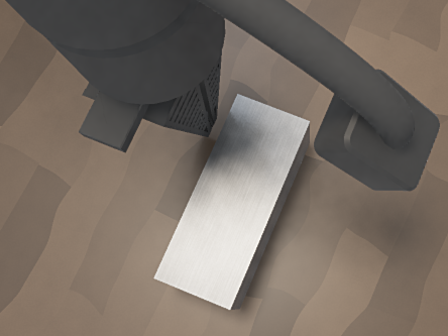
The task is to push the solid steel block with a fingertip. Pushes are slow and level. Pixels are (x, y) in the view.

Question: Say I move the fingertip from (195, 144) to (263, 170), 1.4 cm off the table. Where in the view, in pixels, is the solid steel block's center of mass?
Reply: (238, 204)

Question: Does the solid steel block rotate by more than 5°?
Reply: Yes
